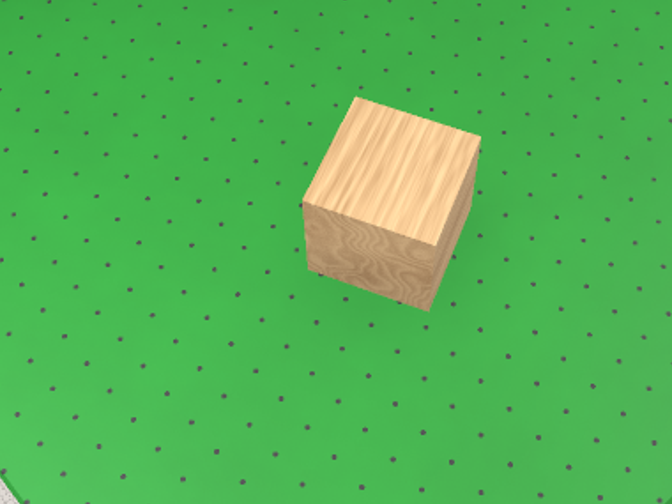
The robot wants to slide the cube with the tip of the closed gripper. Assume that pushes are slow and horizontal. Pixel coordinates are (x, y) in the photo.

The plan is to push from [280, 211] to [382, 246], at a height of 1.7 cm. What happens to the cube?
It slides, and turns counterclockwise by about 40° (seen from above).

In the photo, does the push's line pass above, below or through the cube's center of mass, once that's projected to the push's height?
Below it

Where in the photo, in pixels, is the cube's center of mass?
[392, 204]

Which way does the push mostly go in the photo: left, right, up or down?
right
